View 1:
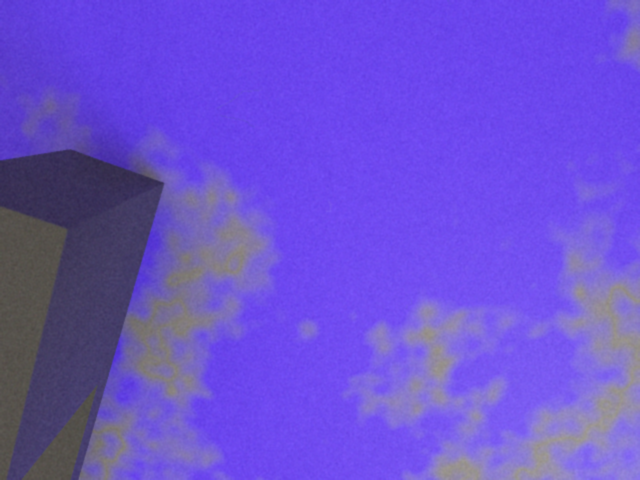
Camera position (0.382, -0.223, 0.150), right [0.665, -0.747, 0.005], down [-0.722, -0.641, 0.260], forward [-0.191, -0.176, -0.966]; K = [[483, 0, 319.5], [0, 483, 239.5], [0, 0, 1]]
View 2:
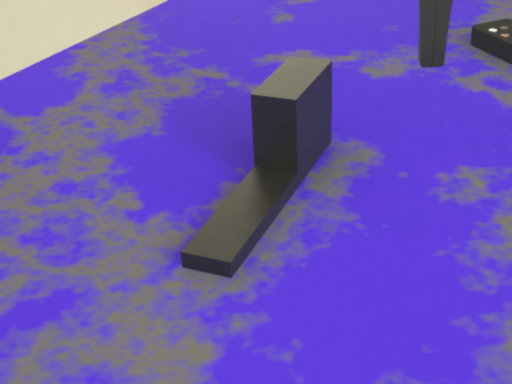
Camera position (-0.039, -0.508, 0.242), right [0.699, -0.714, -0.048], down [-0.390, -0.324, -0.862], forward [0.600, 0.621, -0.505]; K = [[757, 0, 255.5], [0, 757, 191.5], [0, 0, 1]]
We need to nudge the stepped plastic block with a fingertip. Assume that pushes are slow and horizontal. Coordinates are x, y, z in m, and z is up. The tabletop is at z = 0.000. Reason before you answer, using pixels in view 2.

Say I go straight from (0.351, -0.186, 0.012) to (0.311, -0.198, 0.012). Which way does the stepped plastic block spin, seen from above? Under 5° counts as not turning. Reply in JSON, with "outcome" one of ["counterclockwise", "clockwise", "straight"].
Center of mass: (284, 137)
Path: (328, 111) to (305, 135)
The line of the push goes through the center of mass.
That leaves almost no lever to turn it.
Answer: {"outcome": "straight"}
